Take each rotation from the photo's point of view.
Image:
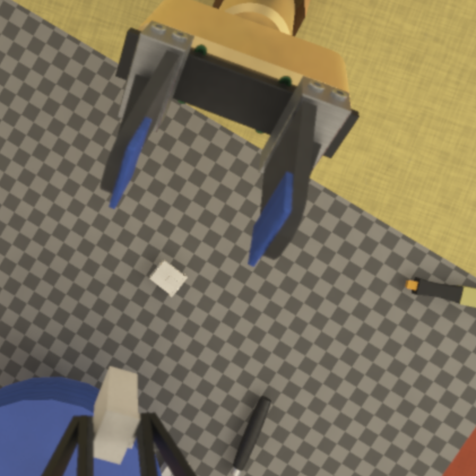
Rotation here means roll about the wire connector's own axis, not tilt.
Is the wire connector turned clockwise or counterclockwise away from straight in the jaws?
clockwise

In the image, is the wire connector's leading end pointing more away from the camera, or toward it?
away
